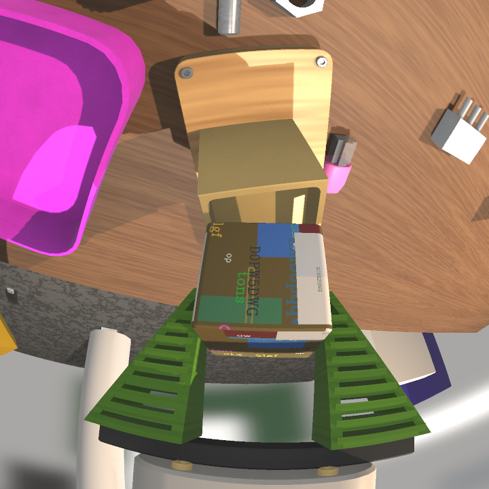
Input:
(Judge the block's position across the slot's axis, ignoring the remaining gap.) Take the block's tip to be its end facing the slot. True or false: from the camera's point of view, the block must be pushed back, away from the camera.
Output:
False
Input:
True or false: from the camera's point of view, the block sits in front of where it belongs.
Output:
False
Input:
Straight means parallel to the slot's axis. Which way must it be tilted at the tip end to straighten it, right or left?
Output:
left
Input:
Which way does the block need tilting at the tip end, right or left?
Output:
Left
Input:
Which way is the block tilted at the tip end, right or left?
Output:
Right
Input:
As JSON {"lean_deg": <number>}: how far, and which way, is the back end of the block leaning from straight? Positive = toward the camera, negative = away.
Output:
{"lean_deg": -4}
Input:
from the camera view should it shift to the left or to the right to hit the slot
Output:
to the right
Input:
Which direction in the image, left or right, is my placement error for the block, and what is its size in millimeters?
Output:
Left, 2.5 mm
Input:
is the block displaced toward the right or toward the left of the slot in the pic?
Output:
toward the left
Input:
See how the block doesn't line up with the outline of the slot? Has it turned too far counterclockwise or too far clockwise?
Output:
clockwise
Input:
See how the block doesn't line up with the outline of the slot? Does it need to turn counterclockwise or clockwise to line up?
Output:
counterclockwise
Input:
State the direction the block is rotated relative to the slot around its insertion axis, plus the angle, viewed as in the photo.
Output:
clockwise, 2°
